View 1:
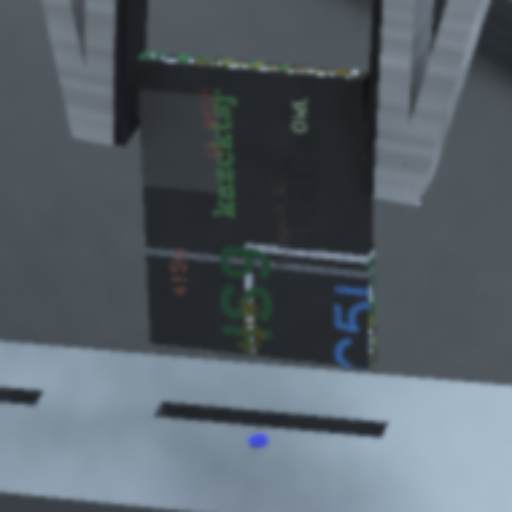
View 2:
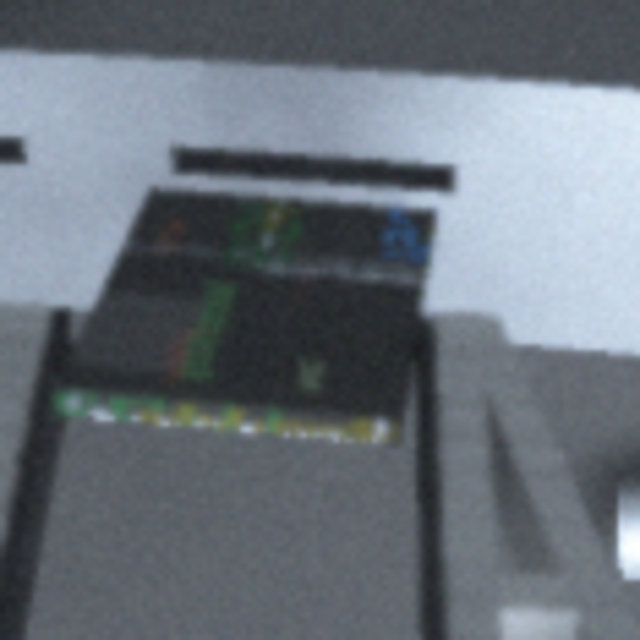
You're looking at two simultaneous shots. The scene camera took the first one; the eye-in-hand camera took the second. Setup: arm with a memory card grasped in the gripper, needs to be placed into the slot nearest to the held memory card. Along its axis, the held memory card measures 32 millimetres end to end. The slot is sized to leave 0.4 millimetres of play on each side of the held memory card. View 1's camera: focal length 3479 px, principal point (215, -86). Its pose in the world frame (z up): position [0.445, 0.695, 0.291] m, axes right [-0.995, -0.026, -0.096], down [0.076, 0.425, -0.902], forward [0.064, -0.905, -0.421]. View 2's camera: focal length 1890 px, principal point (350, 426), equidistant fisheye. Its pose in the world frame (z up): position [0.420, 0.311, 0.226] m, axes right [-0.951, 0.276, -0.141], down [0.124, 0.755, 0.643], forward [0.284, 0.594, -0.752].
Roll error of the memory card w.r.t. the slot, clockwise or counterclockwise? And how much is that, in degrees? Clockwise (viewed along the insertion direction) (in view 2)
clockwise, 1 degree

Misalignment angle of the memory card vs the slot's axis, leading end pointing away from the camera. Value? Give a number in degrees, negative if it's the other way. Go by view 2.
7

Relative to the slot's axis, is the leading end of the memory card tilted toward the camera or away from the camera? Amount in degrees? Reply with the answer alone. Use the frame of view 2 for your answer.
away, 7 degrees

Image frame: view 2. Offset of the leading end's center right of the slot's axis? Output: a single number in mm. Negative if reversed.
-0.7

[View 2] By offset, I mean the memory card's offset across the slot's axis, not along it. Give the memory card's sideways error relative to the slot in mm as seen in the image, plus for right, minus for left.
-0.7 mm

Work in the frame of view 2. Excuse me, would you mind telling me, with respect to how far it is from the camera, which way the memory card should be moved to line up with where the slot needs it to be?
Farther from the camera

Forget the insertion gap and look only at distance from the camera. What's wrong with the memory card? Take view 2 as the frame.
Too close to the camera.

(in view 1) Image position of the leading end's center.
(262, 352)

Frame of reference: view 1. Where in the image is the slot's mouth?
(270, 419)

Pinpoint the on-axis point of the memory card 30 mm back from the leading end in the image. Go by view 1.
(252, 82)

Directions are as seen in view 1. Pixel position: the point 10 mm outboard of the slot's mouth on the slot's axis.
(261, 337)

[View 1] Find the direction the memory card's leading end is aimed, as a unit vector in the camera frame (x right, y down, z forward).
[0.04, 0.95, 0.32]

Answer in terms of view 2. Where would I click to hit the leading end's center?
(292, 207)

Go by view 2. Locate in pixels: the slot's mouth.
(312, 169)

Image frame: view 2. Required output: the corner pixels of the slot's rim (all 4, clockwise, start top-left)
(170, 145), (456, 165), (455, 194), (172, 173)

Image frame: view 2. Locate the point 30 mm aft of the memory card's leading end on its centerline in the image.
(230, 402)

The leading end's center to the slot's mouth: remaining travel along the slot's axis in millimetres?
7.5 mm

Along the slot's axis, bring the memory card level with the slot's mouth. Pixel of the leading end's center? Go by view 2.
(307, 159)

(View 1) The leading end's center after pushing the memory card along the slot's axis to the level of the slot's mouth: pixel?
(268, 414)
